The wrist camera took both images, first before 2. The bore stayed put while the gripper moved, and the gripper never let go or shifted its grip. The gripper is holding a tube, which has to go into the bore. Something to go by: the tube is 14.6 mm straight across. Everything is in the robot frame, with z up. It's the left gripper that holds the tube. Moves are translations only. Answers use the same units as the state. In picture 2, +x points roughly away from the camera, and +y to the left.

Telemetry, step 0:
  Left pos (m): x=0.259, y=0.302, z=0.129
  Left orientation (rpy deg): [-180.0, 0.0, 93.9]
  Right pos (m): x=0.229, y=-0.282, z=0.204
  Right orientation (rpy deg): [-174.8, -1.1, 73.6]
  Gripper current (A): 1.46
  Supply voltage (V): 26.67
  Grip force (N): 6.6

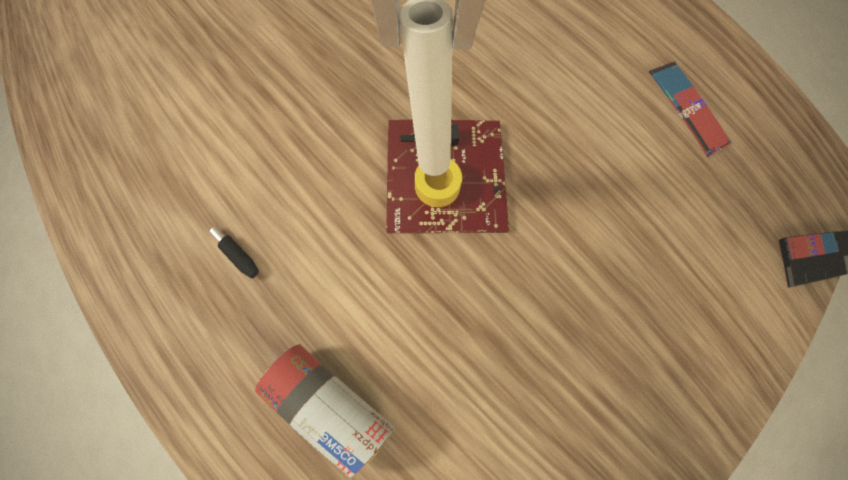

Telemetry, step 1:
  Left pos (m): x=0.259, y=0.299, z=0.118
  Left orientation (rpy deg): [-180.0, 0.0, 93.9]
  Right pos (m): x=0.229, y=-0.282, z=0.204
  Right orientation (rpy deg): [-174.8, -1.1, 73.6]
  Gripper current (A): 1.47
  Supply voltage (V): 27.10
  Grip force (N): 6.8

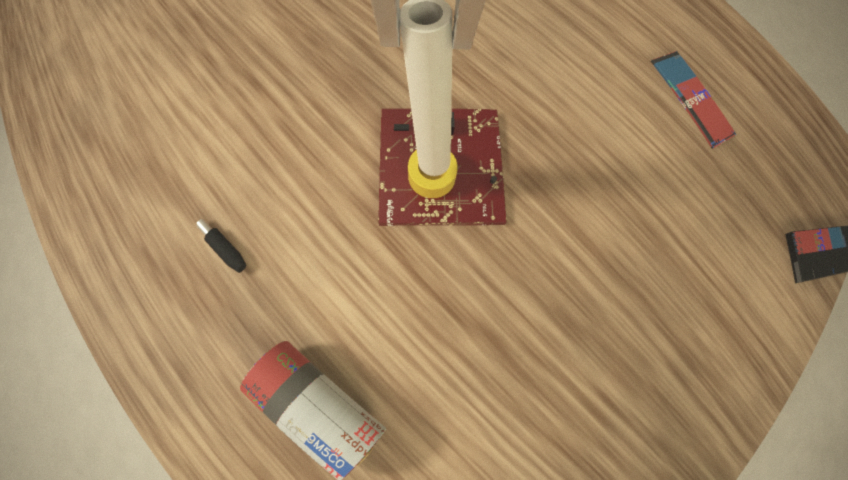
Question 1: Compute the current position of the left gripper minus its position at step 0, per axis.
x=0.000, y=-0.003, z=-0.011
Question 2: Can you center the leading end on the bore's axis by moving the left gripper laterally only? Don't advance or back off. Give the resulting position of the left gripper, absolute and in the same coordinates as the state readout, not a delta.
x=0.264, y=0.300, z=0.118
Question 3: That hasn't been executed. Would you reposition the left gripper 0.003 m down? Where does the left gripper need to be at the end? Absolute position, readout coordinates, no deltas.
x=0.259, y=0.299, z=0.115
